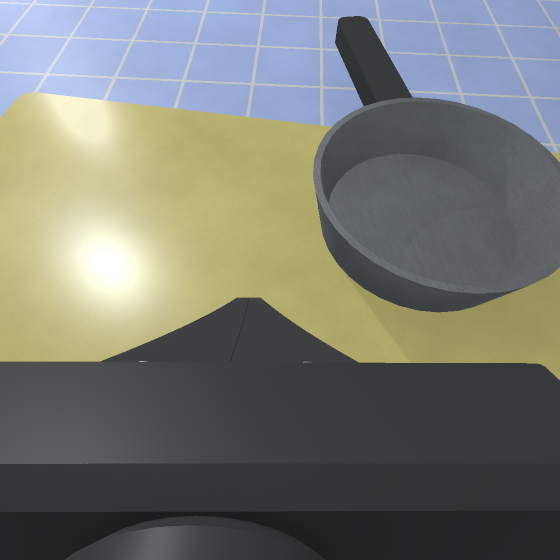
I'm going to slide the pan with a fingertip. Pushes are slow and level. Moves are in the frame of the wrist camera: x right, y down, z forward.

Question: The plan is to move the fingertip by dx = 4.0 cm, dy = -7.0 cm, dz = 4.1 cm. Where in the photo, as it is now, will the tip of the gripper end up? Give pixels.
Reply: [334, 159]

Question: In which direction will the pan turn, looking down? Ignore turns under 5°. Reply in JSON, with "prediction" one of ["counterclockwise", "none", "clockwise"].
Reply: {"prediction": "clockwise"}

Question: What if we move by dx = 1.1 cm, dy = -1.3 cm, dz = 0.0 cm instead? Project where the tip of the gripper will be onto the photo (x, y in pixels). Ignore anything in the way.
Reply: [277, 268]

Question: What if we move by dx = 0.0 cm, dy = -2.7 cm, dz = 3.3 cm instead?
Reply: [254, 243]
